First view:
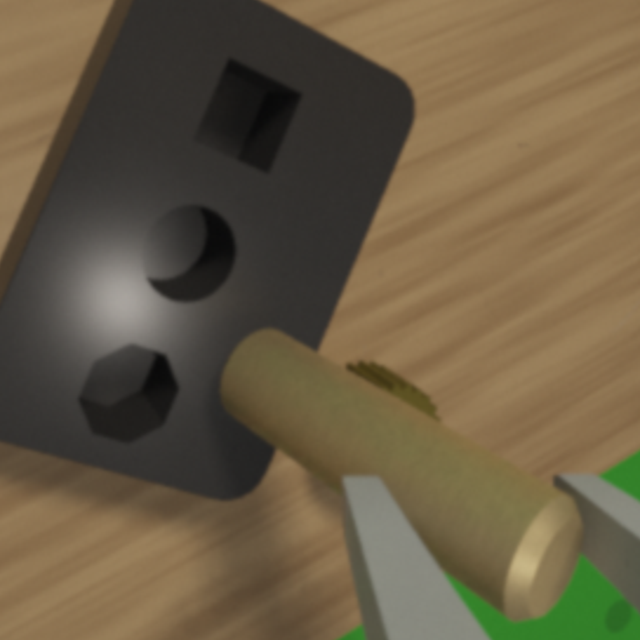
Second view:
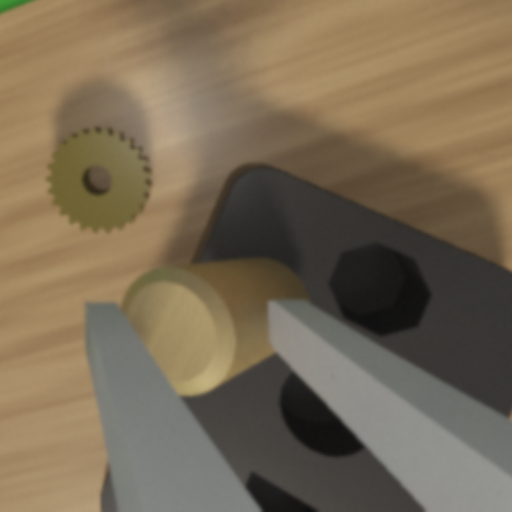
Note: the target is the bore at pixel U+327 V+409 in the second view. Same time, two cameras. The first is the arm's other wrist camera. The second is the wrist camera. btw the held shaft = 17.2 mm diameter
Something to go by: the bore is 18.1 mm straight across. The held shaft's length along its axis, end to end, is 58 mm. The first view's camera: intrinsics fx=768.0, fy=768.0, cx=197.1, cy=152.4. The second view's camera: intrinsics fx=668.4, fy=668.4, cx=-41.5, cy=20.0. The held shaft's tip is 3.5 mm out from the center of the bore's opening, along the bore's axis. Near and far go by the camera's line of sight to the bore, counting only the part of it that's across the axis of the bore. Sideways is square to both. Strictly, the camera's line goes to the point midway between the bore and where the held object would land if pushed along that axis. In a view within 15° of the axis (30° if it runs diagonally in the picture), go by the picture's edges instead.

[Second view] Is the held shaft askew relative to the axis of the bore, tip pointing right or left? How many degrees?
right, 14 deg

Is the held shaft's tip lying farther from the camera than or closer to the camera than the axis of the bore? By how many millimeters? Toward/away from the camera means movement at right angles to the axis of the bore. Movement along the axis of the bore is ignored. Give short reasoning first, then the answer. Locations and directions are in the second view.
The second view: tip at (267, 300), bore at (327, 409)
The first view: tip at (249, 368), bore at (189, 254)
Let g be the gap along the axis, d the offset away from the second view's camera, and s the offset to the right in the second view
s ≈ -0.8 mm
In the second view it looks -21.0 mm out along the axis: 0.37 g + 0.93 d + 0.01 s = -21.0
In the first view it looks 21.1 mm out along the axis: 0.39 g - 0.81 d - 0.44 s = 21.1
Solving: g = 3.5 mm, d = -23.9 mm
So: closer, 23.9 mm

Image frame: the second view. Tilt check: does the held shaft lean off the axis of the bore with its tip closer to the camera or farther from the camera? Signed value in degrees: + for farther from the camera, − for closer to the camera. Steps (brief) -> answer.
Tip at (267, 300)
50 mm back along its center line: (188, 324)
If it were straight, that would be at (312, 390)
The difference has a component of 96.0 px closer to the camera
At about 7.63 px/mm, that's 96.0 / 7.63 = 12.6 mm
Its back end leans asin(12.6 / 50) = 15° that way, so its tip points farther from the camera
So: 15
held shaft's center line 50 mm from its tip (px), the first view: (496, 528)
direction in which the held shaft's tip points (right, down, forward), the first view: [-0.61, -0.22, 0.76]
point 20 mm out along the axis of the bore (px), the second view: (351, 455)
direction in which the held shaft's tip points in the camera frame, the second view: [0.60, 0.25, 0.76]
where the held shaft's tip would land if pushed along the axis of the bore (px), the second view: (265, 296)
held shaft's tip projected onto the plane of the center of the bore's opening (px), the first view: (242, 362)

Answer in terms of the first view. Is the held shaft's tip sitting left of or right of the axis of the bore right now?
right

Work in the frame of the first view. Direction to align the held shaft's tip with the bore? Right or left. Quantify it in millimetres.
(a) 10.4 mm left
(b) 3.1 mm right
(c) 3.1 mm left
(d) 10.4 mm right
a
